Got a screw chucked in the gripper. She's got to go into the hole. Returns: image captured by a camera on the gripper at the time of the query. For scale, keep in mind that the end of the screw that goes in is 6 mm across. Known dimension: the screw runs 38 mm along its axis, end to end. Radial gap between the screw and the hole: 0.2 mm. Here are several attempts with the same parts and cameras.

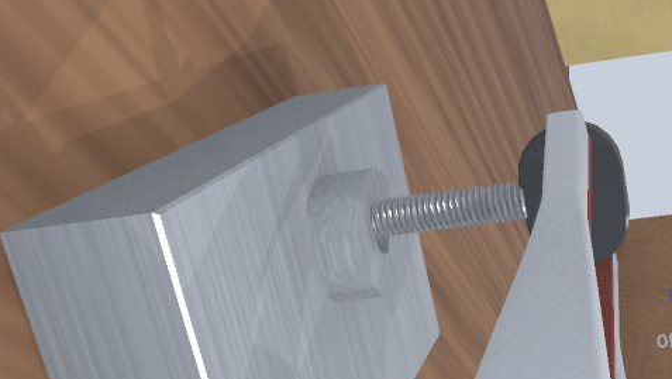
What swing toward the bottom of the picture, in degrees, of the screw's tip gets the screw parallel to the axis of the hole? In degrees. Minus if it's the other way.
0

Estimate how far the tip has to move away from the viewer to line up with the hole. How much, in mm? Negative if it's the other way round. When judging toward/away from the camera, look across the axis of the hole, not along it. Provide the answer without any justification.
2.1

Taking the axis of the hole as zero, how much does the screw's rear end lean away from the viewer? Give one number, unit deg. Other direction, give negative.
0
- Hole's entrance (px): [382, 231]
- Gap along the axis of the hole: 0.2 mm

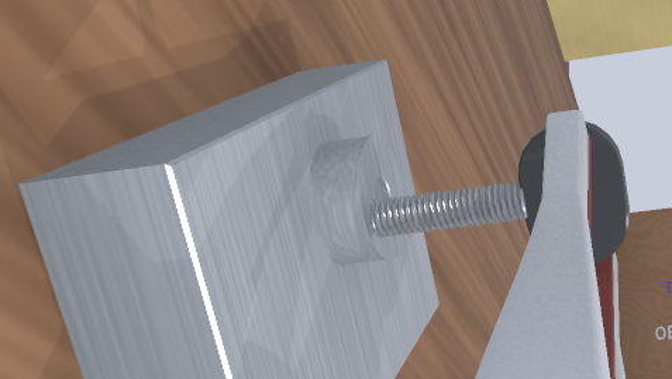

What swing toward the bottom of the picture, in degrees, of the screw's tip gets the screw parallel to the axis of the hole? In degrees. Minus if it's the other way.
0

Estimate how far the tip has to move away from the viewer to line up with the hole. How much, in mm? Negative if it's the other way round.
6.9

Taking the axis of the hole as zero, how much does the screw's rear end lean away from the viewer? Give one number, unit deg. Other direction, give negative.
0
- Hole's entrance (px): [383, 197]
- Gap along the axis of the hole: 1.0 mm
